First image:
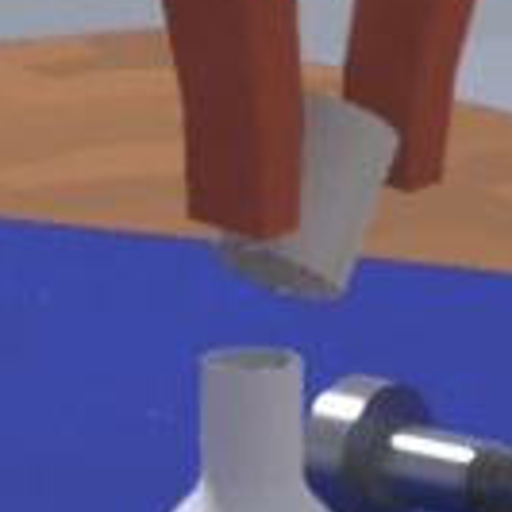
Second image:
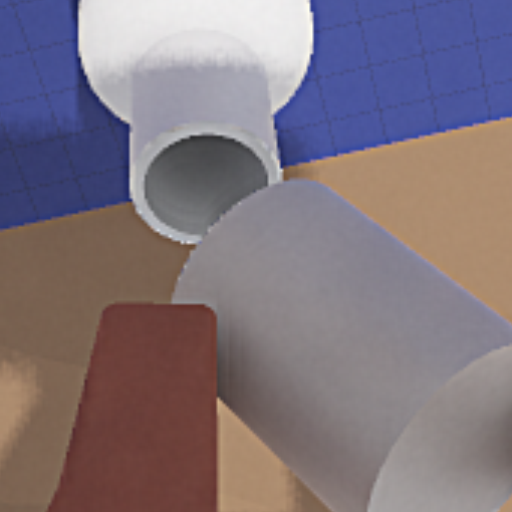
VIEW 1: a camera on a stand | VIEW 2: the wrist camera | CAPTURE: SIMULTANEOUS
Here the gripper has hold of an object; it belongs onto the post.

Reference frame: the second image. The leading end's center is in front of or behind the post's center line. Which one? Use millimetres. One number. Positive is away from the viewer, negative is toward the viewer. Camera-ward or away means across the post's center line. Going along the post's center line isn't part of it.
1

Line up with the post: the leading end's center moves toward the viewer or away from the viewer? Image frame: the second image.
toward

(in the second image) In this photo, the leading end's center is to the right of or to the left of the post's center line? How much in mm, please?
right, 4 mm

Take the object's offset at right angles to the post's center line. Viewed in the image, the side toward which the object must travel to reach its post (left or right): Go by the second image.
Left

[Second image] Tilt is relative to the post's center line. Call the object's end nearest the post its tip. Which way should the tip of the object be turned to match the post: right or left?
Right

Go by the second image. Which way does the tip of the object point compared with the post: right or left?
Left
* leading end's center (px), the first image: (275, 273)
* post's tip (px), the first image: (251, 358)
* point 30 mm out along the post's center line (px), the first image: (250, 139)
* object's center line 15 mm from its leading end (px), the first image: (313, 172)
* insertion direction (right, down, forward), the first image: [-0.05, 0.95, 0.30]
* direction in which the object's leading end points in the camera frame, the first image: [-0.30, 0.93, -0.23]
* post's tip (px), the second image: (206, 186)
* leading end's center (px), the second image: (259, 277)
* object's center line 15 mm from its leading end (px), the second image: (384, 385)
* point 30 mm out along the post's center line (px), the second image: (224, 442)
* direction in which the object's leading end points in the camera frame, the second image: [-0.56, -0.40, 0.72]
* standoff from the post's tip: 11 mm
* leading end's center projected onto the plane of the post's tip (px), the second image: (250, 195)
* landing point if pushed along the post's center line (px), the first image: (275, 353)

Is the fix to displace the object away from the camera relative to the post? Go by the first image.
No

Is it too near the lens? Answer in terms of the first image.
No
